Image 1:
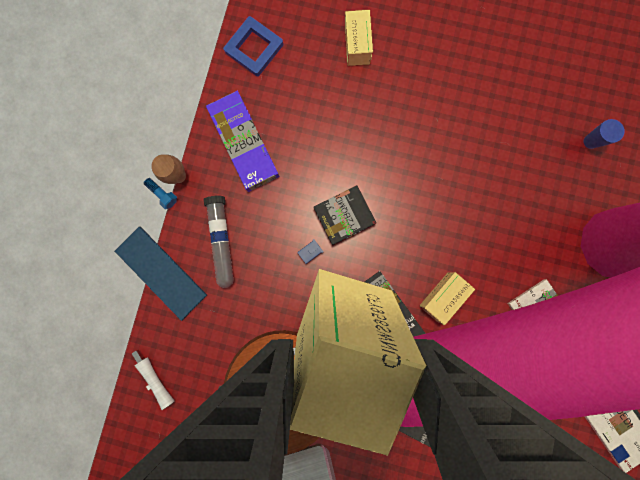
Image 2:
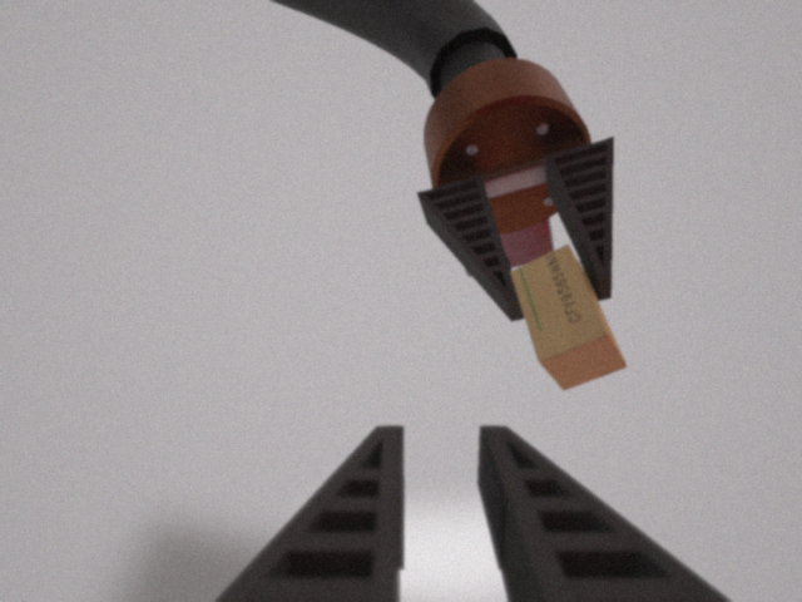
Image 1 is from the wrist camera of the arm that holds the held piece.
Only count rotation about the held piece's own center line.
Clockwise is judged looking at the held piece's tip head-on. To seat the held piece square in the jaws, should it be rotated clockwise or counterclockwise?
Clockwise

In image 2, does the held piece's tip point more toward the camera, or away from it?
Toward

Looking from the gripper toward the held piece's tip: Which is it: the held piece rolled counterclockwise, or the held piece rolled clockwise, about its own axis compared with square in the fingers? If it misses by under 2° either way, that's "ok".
Clockwise

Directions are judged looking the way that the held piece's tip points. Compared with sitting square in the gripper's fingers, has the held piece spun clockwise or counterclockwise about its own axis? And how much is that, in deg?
18° clockwise

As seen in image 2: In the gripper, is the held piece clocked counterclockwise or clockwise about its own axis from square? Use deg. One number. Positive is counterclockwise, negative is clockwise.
18
